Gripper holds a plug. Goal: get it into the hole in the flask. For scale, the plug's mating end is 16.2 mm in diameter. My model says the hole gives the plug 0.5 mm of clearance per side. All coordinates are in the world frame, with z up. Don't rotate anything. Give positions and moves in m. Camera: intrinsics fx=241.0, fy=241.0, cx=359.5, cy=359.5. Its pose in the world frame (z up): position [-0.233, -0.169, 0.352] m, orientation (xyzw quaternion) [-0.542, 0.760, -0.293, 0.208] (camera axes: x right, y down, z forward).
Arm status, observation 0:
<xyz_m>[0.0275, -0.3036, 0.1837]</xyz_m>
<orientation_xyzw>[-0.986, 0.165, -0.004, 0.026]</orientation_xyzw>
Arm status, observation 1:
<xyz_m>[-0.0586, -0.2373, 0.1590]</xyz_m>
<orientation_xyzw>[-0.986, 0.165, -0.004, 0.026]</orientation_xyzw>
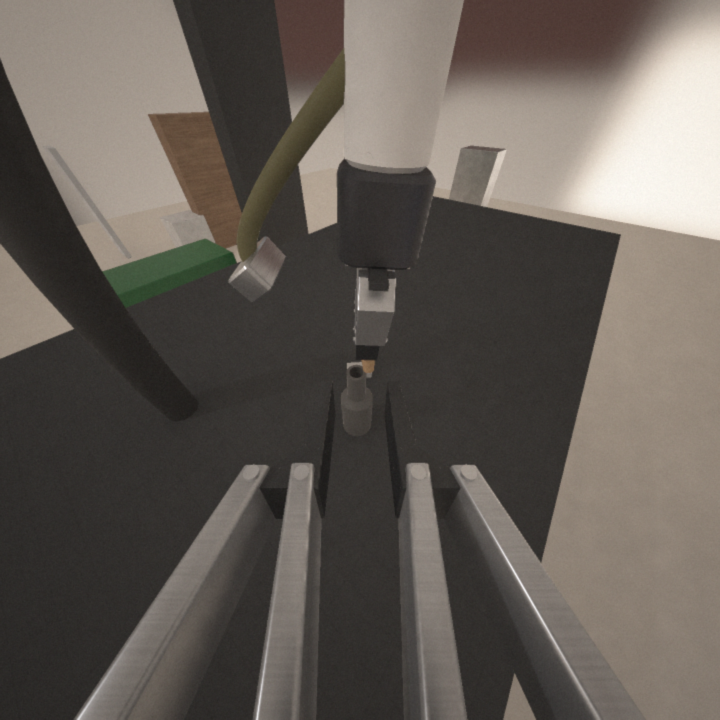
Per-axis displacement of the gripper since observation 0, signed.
[-0.0861, 0.0663, -0.0247]
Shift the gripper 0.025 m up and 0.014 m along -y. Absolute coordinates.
[-0.0586, -0.2513, 0.1840]
